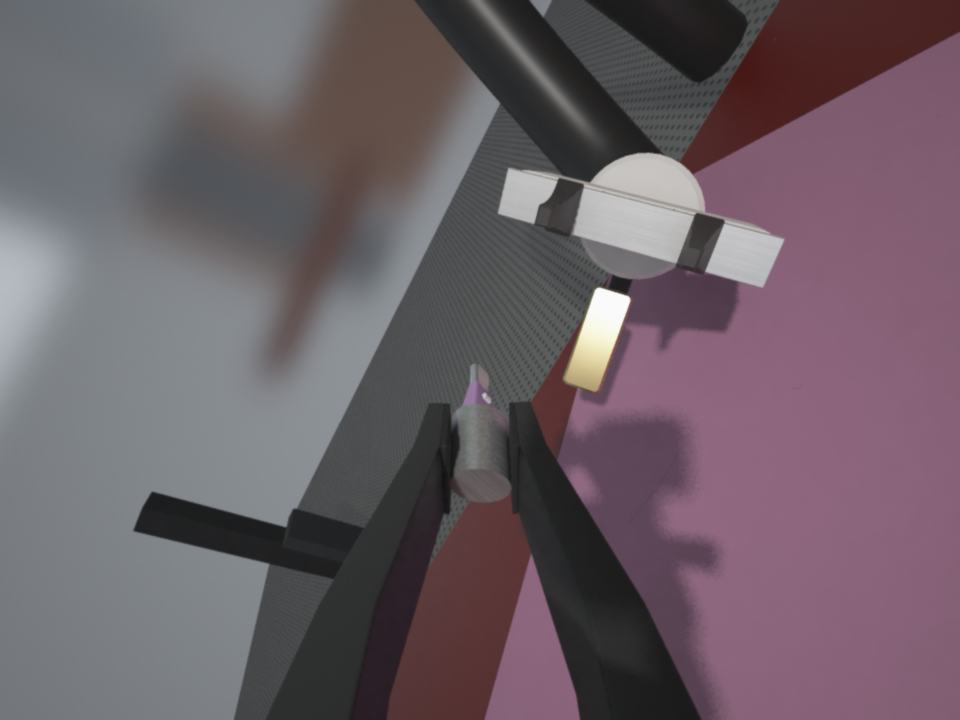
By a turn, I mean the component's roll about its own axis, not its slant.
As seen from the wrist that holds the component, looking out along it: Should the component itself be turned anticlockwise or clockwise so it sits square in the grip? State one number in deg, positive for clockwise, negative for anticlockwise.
31

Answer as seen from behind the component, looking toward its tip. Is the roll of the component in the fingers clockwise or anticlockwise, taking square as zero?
anticlockwise
